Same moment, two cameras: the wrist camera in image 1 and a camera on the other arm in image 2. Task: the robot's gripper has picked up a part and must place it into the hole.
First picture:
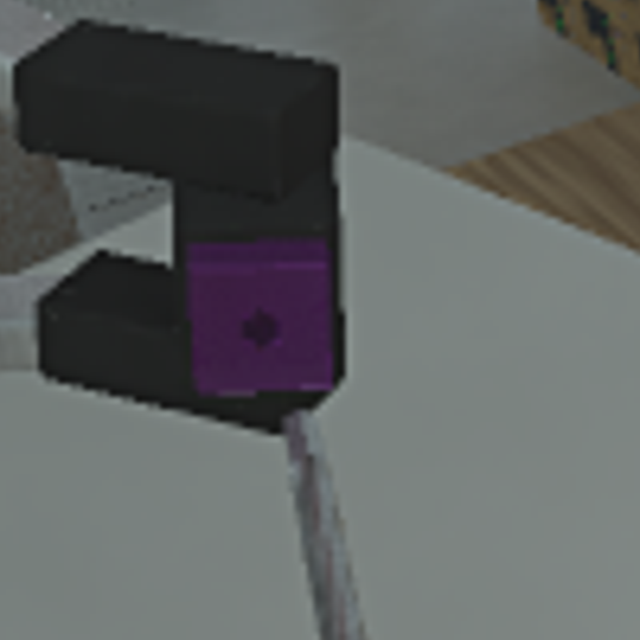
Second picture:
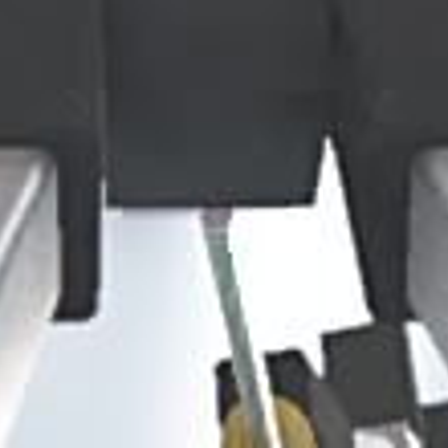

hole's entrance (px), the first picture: (260, 331)
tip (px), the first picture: (300, 426)
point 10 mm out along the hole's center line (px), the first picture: (263, 383)
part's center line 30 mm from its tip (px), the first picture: (331, 582)
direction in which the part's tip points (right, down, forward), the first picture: [-0.09, -0.39, 0.92]
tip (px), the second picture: (216, 215)
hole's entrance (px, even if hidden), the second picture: (204, 141)
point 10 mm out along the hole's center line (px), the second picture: (200, 194)
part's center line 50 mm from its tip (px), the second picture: (252, 382)
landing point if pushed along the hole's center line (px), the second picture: (226, 106)
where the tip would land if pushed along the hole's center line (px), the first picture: (293, 311)

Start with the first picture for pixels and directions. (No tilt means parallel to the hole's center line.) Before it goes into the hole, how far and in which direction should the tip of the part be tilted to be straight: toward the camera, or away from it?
7° toward the camera

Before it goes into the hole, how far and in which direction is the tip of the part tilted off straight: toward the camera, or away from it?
7° away from the camera

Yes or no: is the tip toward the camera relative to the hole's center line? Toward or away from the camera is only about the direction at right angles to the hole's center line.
yes

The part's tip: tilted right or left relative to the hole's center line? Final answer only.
left

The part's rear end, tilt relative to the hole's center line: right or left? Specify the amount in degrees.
right, 3 degrees

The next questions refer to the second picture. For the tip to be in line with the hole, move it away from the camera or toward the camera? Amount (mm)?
toward, 3.4 mm

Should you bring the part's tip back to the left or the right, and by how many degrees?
The right, 7°

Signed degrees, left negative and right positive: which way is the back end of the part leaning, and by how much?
+7°
